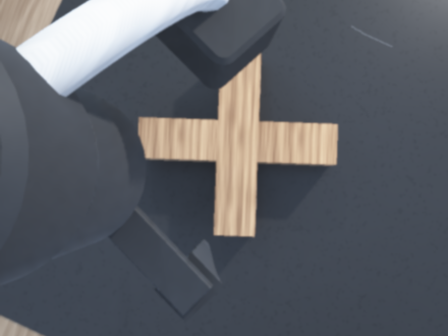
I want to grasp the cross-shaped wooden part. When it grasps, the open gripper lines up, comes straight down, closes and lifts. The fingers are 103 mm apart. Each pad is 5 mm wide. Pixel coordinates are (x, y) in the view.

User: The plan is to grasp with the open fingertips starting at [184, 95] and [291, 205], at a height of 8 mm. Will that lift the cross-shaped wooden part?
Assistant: Yes
